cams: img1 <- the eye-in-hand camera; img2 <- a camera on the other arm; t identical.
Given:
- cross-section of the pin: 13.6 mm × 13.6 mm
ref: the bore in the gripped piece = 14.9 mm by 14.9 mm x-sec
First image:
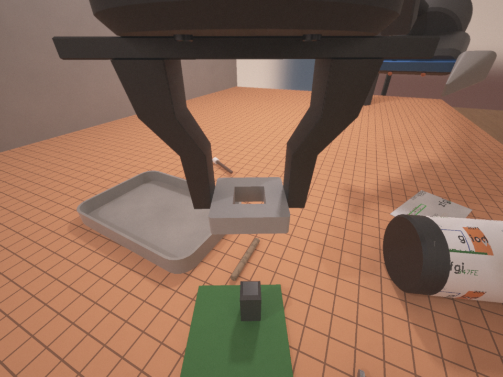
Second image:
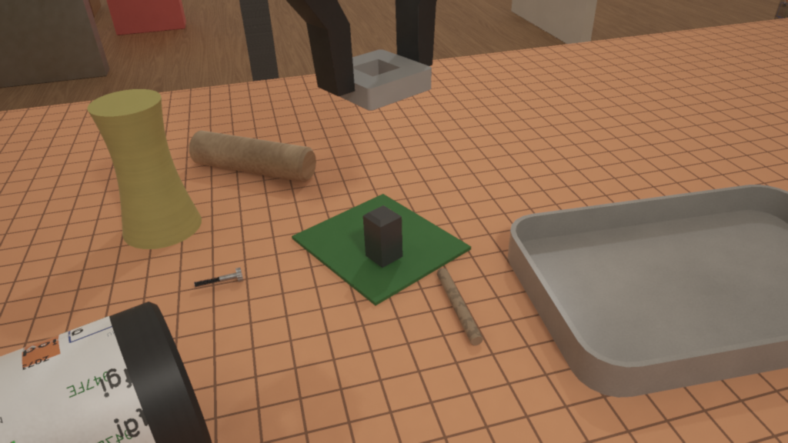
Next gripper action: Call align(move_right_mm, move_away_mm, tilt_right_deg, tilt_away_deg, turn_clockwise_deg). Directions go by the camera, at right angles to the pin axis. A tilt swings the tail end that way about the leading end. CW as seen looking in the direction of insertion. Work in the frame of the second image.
align(-0.1, -0.1, 0, 0, 0)
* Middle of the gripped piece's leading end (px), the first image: x=249, y=210
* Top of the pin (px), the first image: x=250, y=288
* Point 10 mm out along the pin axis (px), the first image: x=250, y=278
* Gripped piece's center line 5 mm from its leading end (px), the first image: x=249, y=202
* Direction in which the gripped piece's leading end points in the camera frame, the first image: [0.01, 0.85, 0.53]
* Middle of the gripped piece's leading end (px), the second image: x=376, y=88
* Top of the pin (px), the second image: x=382, y=212
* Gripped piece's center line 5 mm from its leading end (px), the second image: x=375, y=77
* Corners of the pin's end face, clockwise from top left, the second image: x=368, y=212, x=383, y=205, x=395, y=213, x=380, y=220
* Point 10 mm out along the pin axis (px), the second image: x=381, y=195
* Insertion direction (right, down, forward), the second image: [0.03, 0.83, 0.56]
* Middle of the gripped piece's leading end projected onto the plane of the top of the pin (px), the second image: x=382, y=212
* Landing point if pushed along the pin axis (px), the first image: x=250, y=288
